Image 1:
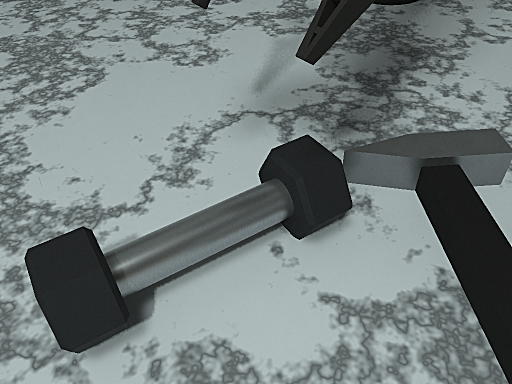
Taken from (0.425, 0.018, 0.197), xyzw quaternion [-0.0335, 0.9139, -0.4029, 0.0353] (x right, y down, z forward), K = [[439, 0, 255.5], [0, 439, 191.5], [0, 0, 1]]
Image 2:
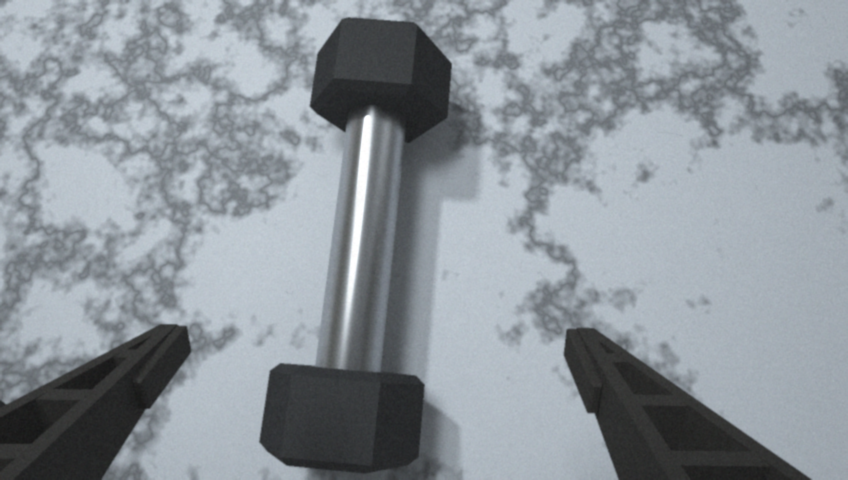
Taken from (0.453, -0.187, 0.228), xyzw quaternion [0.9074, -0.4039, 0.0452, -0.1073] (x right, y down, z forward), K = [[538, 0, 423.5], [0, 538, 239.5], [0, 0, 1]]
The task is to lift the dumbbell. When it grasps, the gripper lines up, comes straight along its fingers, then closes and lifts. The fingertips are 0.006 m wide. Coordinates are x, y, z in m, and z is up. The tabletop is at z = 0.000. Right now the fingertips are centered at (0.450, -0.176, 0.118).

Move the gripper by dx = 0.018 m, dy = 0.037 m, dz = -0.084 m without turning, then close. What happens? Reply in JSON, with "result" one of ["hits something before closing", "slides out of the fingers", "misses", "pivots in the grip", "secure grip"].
{"result": "slides out of the fingers"}

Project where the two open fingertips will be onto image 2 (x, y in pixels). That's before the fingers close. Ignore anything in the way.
(256, 243) and (459, 245)

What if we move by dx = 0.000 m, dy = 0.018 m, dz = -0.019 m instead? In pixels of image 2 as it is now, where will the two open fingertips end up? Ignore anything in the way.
(171, 290) and (484, 292)
